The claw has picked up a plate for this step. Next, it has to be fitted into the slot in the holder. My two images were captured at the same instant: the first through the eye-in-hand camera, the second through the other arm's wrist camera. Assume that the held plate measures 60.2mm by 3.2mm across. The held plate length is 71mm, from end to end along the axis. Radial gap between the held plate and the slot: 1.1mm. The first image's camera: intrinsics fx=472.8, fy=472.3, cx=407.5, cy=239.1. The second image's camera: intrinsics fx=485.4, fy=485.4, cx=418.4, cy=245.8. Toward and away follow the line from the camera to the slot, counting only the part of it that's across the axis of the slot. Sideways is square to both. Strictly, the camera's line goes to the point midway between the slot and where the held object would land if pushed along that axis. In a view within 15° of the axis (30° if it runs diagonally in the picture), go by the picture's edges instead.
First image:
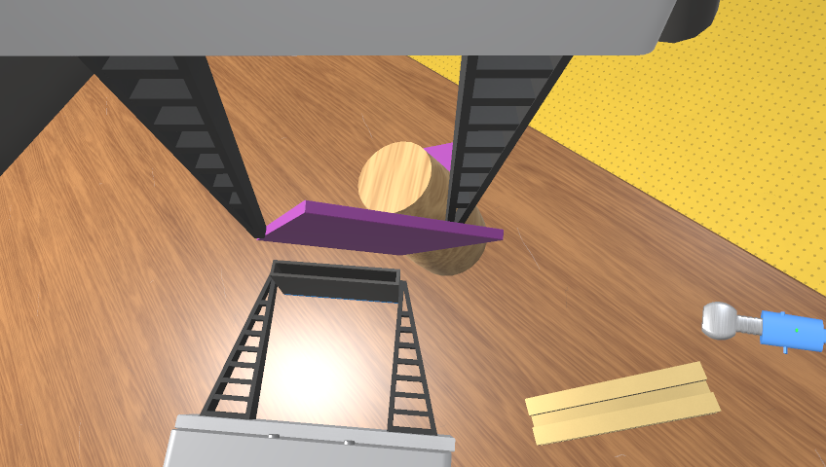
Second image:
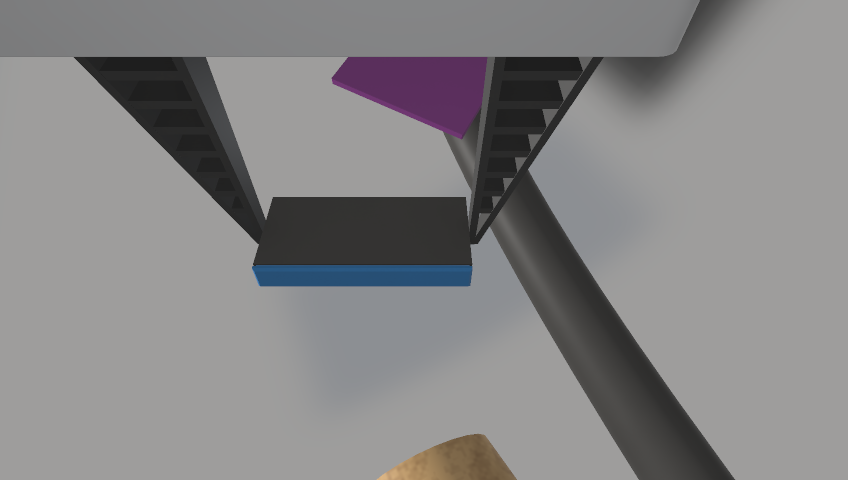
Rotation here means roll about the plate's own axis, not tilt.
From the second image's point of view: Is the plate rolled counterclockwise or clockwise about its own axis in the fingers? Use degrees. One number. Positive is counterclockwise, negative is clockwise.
3.9
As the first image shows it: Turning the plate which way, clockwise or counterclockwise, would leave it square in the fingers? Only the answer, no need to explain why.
counterclockwise
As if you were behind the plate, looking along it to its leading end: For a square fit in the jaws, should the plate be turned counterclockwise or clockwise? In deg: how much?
counterclockwise, 3.9°
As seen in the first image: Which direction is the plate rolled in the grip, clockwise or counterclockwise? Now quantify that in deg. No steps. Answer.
clockwise, 3.9°
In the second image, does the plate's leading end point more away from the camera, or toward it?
toward
